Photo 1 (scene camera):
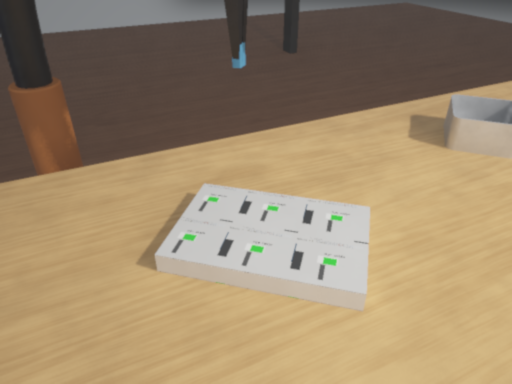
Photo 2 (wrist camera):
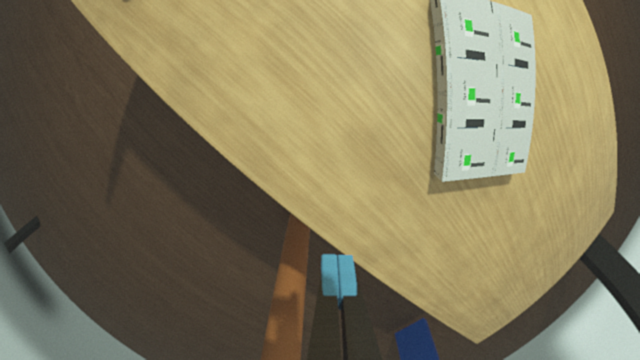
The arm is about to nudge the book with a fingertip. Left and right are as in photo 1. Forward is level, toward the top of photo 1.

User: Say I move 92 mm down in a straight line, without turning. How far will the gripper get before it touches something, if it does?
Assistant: All the way
